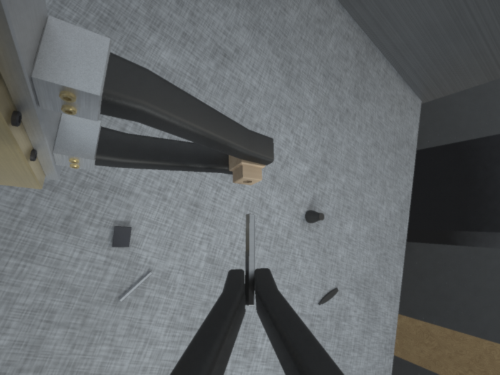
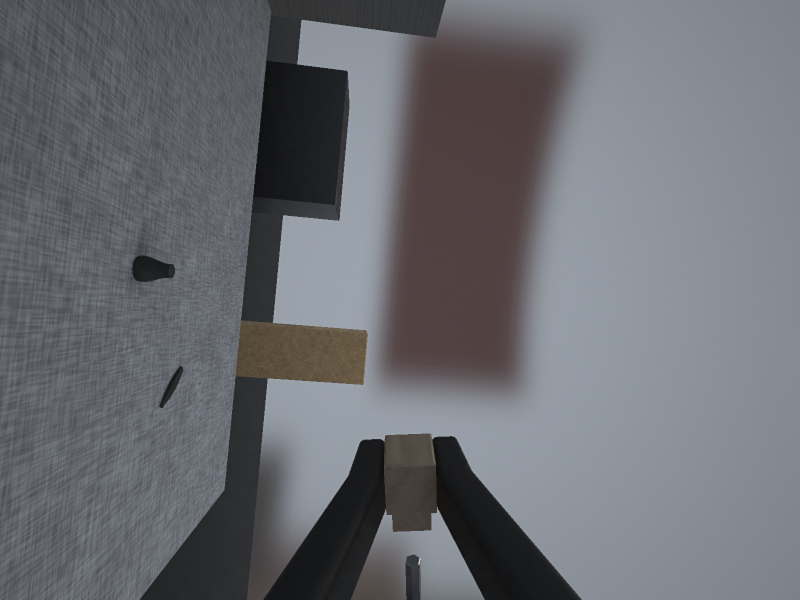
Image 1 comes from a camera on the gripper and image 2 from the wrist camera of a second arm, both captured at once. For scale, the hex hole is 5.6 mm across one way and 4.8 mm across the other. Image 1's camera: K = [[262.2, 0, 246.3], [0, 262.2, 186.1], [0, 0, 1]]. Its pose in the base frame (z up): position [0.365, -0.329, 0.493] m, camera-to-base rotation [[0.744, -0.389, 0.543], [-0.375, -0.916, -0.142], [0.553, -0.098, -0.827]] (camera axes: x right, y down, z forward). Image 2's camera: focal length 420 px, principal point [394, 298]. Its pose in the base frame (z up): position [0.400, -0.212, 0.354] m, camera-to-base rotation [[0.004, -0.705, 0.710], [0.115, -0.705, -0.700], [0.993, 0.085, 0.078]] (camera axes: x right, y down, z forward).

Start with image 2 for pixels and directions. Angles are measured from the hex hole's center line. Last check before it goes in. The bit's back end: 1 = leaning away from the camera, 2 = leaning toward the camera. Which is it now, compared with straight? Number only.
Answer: 2
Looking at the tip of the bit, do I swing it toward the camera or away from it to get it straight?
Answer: Toward
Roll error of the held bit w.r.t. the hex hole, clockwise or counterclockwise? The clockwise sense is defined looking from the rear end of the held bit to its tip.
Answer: counterclockwise
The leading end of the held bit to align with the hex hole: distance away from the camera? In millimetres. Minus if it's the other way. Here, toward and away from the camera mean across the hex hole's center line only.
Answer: -1.2
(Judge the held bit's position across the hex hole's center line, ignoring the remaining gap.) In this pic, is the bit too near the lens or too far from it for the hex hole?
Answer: Too far
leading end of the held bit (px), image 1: [250, 214]
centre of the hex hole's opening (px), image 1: [247, 181]
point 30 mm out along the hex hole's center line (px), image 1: [249, 237]
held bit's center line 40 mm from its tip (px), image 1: [249, 295]
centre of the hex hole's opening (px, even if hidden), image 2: [411, 516]
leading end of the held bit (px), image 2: [413, 559]
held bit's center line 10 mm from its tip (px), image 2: [413, 585]
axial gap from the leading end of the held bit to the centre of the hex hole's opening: 17.8 mm
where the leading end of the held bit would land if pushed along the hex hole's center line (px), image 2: [411, 513]
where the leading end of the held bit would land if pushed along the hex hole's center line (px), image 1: [249, 182]
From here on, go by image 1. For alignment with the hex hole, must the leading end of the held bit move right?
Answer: no
